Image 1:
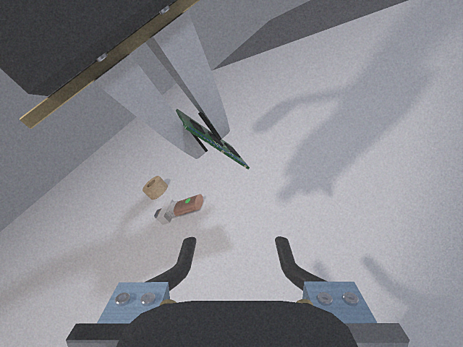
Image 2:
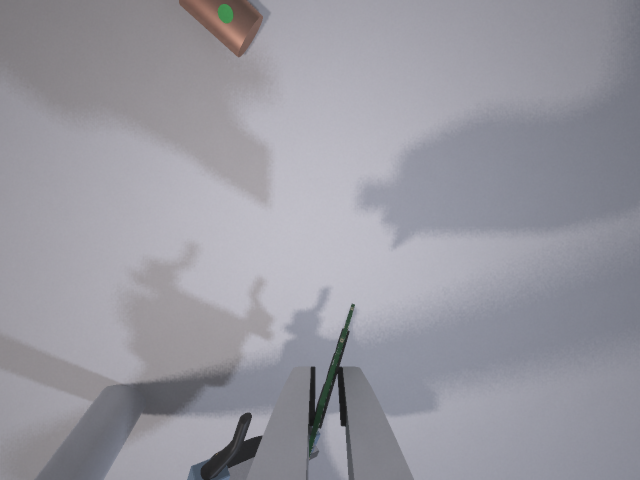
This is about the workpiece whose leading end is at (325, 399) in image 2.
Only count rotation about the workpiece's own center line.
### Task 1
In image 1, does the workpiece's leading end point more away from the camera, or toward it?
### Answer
toward
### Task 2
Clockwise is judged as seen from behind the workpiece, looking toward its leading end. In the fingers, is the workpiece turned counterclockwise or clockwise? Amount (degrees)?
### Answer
18° clockwise
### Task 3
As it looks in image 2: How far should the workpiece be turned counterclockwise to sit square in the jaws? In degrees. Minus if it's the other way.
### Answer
18
